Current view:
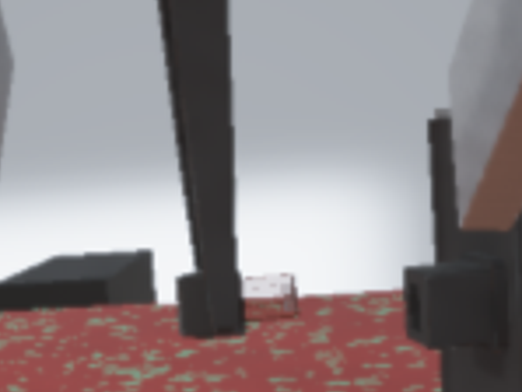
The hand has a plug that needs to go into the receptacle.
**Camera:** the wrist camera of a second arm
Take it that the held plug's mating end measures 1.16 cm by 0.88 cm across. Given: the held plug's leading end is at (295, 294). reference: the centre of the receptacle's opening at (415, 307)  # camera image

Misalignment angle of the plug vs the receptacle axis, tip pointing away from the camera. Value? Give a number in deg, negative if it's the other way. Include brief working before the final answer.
If it were straight, the plug would be seen about 78° from end-on
It's seen about 78° from end-on
Its back end leans 78 - 78 = 0°
Final answer: 0
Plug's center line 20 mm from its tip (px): (222, 302)
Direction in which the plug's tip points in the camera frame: [0.99, -0.10, 0.11]

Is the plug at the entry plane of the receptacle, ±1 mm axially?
No
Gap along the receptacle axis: 23.3 mm
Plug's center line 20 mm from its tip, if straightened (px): (222, 302)
